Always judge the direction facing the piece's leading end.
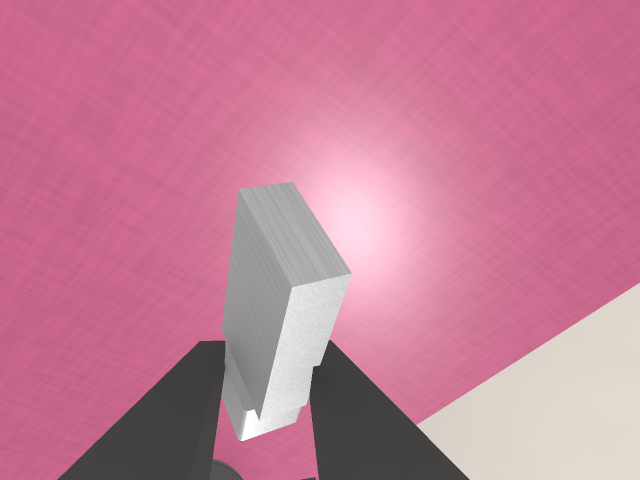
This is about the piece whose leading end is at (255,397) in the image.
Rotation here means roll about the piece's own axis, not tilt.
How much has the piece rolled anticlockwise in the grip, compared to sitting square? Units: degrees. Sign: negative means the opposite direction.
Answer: -22
